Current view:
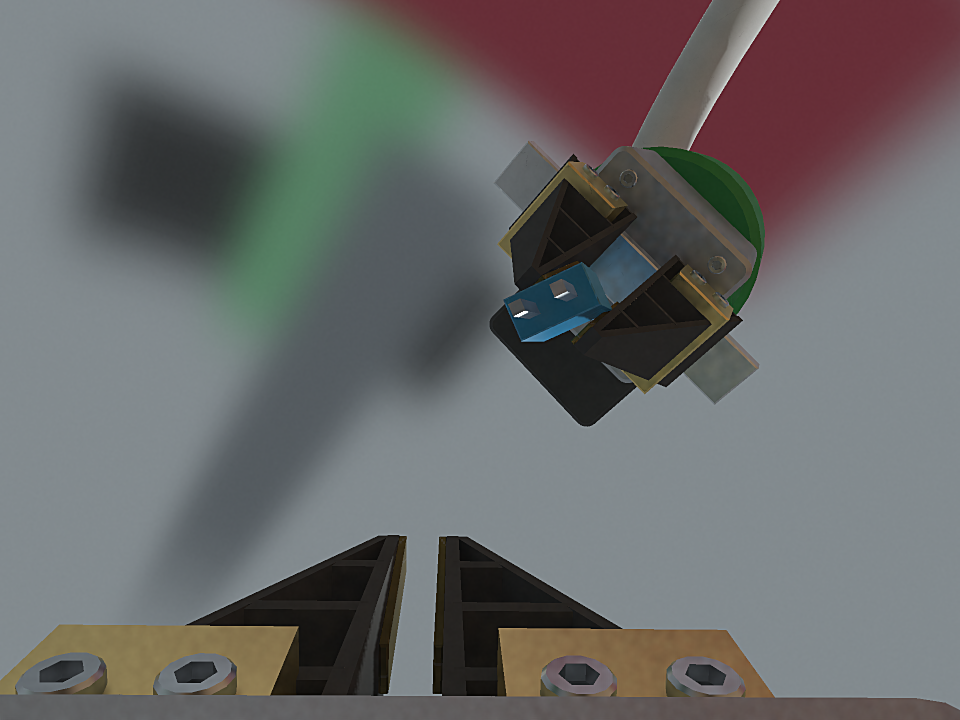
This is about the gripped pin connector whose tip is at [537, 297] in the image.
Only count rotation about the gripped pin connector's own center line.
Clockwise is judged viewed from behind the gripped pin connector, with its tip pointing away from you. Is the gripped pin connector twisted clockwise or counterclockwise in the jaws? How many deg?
20° counterclockwise

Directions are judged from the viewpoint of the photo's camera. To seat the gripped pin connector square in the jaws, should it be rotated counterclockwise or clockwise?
counterclockwise

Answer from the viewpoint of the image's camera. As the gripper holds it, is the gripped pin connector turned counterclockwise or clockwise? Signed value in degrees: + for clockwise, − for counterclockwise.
20

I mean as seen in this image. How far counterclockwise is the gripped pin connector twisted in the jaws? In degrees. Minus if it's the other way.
-20
